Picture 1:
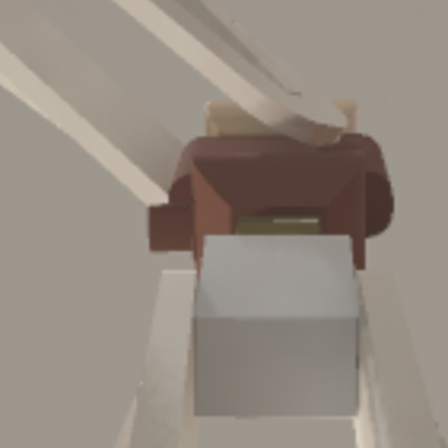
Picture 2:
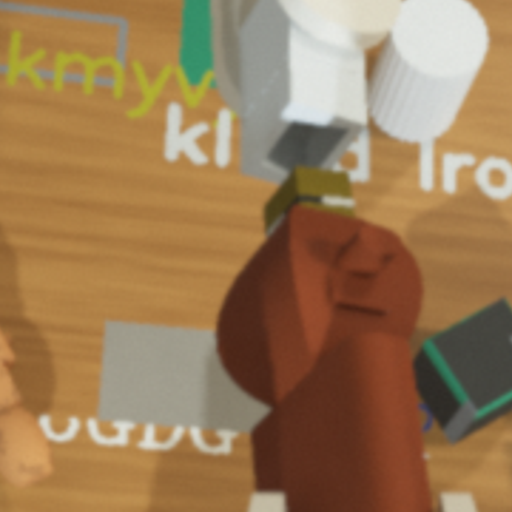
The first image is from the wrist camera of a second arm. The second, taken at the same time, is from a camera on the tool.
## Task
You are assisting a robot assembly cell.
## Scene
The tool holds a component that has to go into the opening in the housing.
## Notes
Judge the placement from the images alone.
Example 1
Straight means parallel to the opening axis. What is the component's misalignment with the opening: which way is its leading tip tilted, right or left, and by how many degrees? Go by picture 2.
Left, 4 degrees

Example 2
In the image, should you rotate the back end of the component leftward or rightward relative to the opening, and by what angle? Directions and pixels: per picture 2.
Leftward, 4°

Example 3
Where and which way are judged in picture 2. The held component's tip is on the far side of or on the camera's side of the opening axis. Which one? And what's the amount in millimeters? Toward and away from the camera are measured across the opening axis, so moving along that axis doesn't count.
0 mm
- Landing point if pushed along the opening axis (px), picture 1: (278, 280)
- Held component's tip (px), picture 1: (278, 260)
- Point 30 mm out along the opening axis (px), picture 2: (308, 356)
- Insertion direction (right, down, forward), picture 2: [-0.04, -0.89, 0.45]
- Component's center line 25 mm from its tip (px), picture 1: (280, 211)
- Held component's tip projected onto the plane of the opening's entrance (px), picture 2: (301, 150)

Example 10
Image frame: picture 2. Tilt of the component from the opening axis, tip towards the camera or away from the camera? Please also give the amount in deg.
2° towards
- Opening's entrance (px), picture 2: (302, 149)
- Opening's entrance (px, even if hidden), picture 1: (277, 280)

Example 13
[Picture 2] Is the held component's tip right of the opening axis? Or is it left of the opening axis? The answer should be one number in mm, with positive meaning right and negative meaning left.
0
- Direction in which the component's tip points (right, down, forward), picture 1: [-0.02, 0.25, -0.97]
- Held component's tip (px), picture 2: (302, 191)
